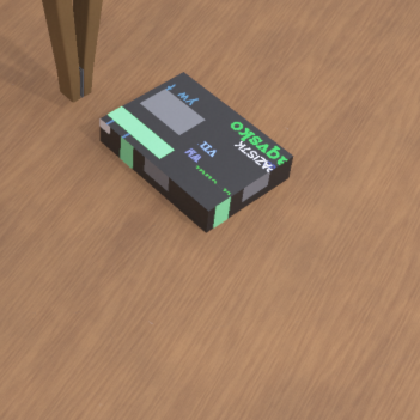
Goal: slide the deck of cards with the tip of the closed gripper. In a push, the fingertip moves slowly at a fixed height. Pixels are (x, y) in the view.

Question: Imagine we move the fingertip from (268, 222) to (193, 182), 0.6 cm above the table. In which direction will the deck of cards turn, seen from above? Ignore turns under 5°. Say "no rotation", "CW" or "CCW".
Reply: CW
